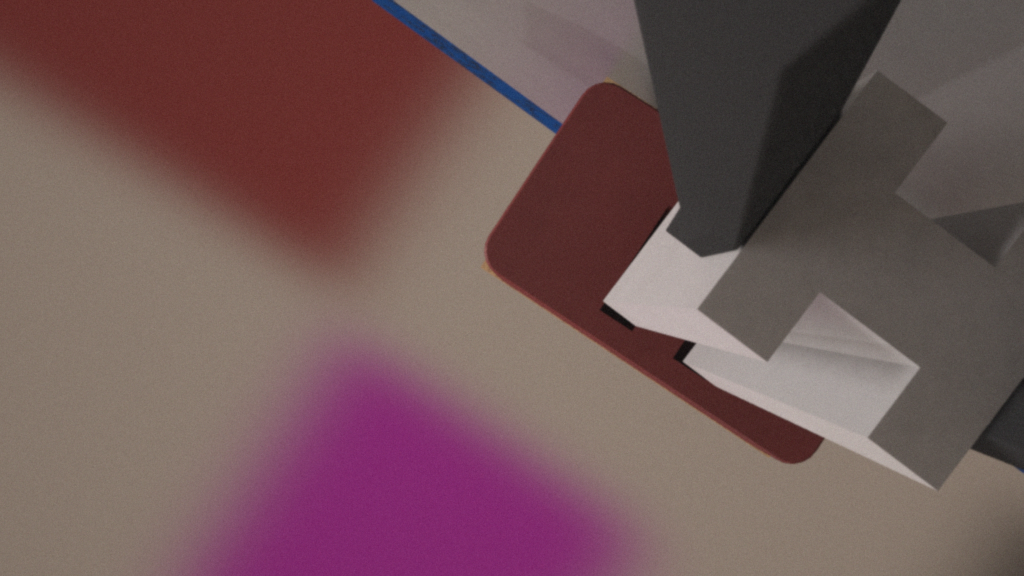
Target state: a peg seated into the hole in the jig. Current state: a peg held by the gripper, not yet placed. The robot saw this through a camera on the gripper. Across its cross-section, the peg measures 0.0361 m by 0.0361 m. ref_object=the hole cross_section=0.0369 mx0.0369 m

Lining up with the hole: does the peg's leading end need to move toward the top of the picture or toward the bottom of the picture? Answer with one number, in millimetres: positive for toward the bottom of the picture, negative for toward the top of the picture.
0.1
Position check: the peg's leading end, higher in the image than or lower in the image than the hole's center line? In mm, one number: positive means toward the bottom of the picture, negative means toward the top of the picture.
-0.1
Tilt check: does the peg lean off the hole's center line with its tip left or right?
Left
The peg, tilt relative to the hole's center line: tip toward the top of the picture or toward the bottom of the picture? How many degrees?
2° up
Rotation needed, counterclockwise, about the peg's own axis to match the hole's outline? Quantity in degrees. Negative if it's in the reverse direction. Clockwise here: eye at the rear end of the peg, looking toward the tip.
4
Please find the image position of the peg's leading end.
[701, 287]
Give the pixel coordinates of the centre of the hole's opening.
[687, 292]
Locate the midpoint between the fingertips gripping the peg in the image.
[846, 274]
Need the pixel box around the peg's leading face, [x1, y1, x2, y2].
[605, 197, 798, 377]
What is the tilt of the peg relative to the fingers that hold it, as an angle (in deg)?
0
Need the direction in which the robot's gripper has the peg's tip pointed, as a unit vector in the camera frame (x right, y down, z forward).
[0.01, 0.01, 1.00]
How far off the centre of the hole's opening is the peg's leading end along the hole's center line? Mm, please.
Unclear from nearly end-on: roughly 17 to 45 mm. A look from the side would help.
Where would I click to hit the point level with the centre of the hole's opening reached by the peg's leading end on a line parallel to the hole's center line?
[681, 291]
